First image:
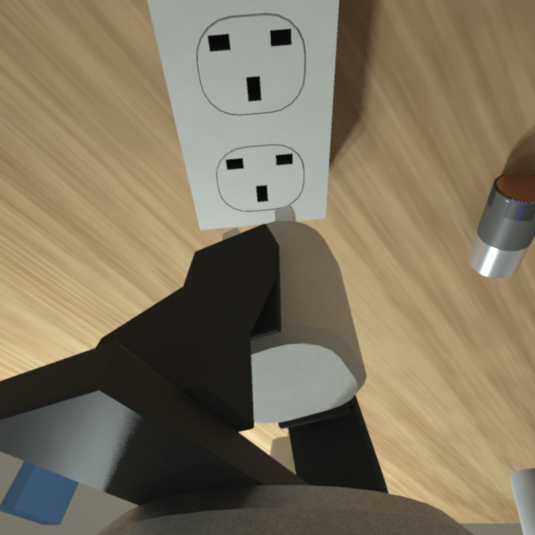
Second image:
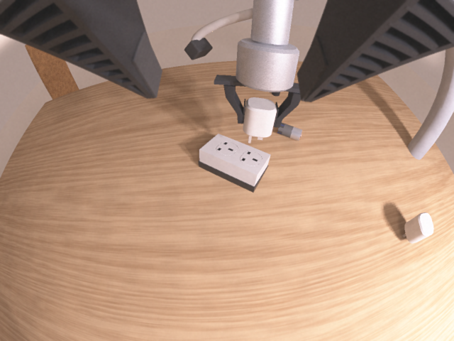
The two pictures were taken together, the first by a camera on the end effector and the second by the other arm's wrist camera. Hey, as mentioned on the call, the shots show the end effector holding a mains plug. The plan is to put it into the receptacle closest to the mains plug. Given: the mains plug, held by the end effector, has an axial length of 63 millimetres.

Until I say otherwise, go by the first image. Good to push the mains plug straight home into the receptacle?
Not yet. Twist the mains plug 24° clockwise, as seen from its tail end. Then push it straight in.
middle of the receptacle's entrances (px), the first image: (261, 180)
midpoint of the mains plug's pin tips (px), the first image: (269, 238)
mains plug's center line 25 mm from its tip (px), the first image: (273, 286)
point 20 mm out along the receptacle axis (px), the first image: (264, 206)
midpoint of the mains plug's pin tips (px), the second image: (255, 138)
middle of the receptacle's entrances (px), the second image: (251, 158)
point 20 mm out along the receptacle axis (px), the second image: (253, 149)
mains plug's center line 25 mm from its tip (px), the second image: (257, 125)
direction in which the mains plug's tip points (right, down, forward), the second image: [-0.07, 0.72, 0.69]
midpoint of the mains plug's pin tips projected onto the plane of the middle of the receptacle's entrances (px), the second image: (251, 158)
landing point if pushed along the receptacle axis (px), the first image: (261, 180)
